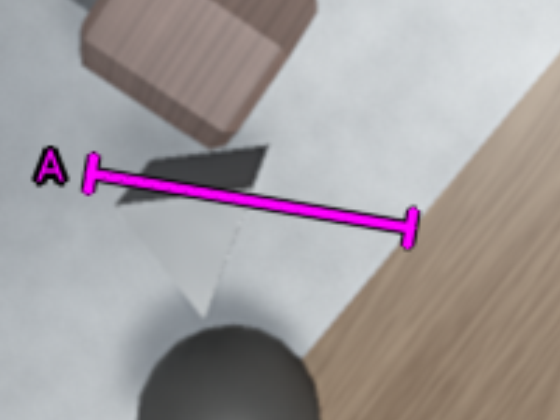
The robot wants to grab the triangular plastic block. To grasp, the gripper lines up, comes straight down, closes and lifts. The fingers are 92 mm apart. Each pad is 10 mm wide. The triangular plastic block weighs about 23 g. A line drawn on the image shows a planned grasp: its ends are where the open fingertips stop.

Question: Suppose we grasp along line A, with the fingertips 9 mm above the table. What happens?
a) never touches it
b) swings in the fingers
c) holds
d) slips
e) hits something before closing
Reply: c
